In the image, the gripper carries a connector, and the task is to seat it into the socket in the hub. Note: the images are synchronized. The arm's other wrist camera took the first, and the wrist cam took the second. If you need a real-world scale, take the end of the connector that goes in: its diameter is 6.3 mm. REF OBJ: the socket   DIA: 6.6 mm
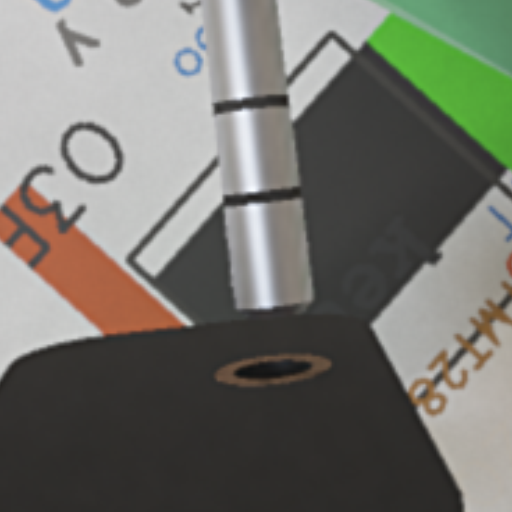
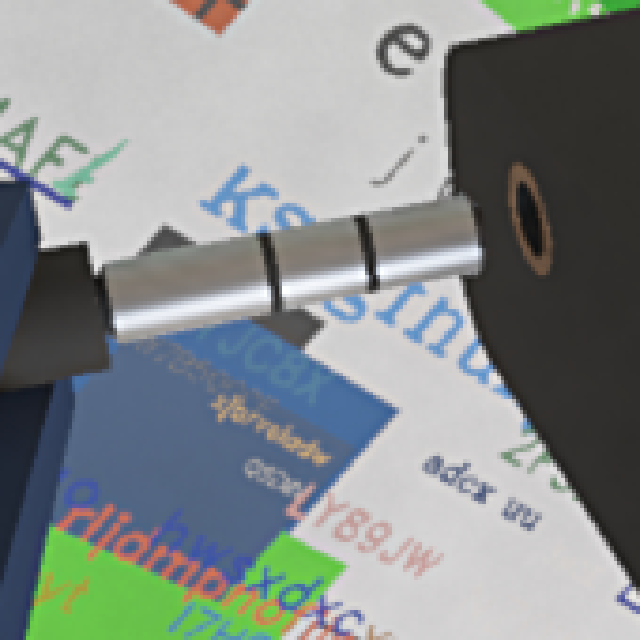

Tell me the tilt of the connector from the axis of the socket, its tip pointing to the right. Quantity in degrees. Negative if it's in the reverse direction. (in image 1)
1
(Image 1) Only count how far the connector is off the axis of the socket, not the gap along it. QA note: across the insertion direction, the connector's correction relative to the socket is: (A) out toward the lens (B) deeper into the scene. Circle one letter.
B
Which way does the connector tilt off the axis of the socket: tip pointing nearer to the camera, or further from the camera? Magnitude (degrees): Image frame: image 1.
nearer, 6 degrees
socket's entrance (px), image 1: (273, 369)
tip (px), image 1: (276, 315)
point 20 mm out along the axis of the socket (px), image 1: (247, 124)
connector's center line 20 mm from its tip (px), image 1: (246, 69)
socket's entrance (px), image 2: (530, 219)
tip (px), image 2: (481, 231)
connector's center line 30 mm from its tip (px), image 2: (99, 305)
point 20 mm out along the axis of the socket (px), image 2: (291, 277)
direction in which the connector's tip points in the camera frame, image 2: [0.95, -0.18, 0.27]
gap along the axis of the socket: 4.5 mm
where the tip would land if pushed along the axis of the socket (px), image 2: (534, 218)
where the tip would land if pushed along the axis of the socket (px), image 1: (281, 371)
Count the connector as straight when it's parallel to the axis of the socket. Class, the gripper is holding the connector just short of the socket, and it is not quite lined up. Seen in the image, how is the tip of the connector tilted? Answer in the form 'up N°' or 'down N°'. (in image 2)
down 3°
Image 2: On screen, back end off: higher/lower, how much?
Higher, 3°
